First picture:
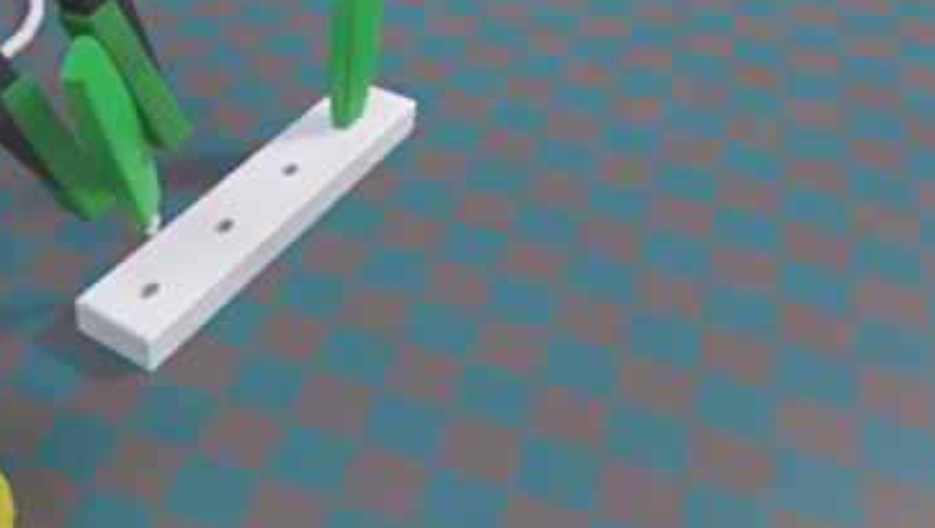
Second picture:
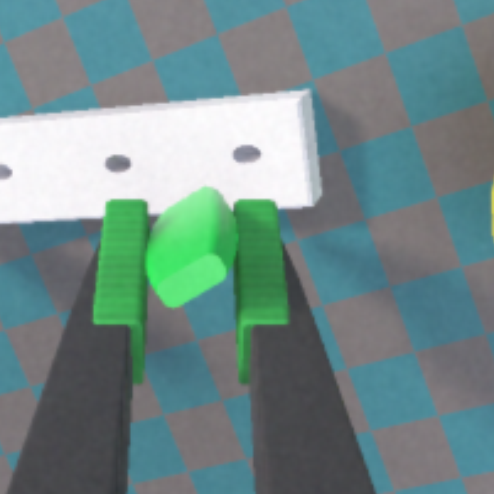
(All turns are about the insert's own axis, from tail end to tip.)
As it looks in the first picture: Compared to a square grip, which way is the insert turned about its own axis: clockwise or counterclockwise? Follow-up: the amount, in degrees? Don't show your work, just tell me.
Counterclockwise, 32°
